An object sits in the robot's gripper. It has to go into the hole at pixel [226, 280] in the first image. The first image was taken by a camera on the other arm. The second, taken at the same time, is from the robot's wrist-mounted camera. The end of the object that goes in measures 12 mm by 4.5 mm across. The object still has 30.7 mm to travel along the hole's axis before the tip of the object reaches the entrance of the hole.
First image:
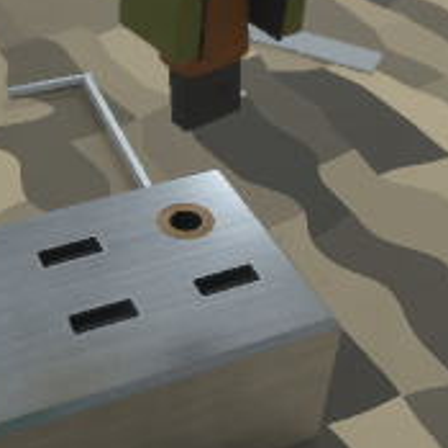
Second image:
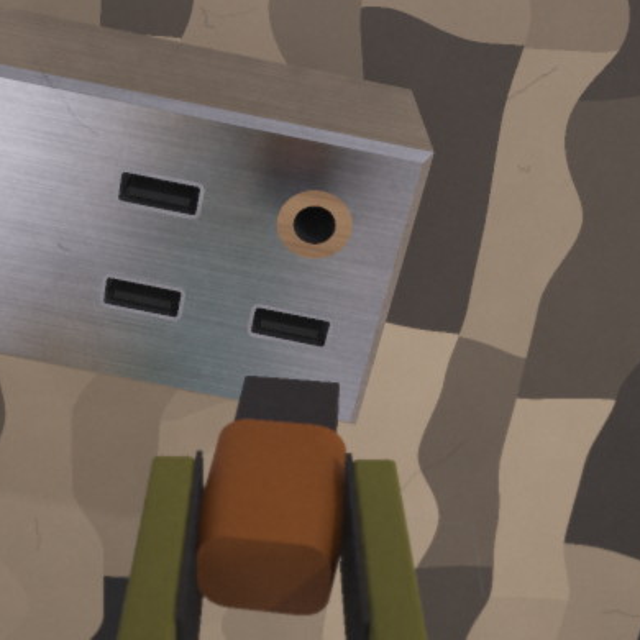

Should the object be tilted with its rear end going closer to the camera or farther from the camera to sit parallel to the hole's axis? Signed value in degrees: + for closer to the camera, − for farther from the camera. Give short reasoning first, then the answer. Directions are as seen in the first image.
If it were straight, the object would be seen about 58° from end-on
It's seen about 57° from end-on
Its rear end leans 58 - 57 = 1° closer to the camera, so its tip points farther from the camera
Answer: -1

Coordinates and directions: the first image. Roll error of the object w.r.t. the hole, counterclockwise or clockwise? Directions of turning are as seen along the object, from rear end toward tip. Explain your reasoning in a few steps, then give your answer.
Across its tip, its midline runs from [178, 128] to [234, 104]
Matched to the hole, that would run from [175, 125] to [237, 107]
So it's rolled about 11° counterclockwise
Answer: Counterclockwise

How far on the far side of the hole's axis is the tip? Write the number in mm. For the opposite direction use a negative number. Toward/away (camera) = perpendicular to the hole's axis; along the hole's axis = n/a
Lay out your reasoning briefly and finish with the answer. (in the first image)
The first image: tip at [206, 116], hole at [226, 280]
The second image: tip at [291, 392], hole at [290, 327]
Let g be the gap along the axis, d the offset away from the first image's camera, and s the offset to the right in the first image
s ≈ -5.4 mm
In the first image it looks 28.2 mm out along the axis: 0.73 g + 0.68 d + 0.02 s = 28.2
In the second image it looks 8.1 mm out along the axis: 0.54 g - 0.68 d + 0.5 s = 8.1
Solving: g = 30.8 mm, d = 8.6 mm
Answer: +8.6

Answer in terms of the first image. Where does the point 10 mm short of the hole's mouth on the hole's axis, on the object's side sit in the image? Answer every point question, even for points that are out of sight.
[229, 239]

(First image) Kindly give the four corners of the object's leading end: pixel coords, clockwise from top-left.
[171, 122], [226, 99], [241, 110], [186, 133]

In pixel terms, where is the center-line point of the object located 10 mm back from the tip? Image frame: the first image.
[204, 66]

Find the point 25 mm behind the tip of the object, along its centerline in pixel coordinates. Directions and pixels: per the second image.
[268, 543]

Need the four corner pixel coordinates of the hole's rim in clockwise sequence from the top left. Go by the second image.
[255, 306], [330, 321], [323, 347], [250, 332]

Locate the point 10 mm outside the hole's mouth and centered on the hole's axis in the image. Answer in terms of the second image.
[288, 362]

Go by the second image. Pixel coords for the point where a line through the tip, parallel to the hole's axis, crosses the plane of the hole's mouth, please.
[297, 274]

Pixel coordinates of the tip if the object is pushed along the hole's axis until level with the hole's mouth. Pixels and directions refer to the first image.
[200, 249]
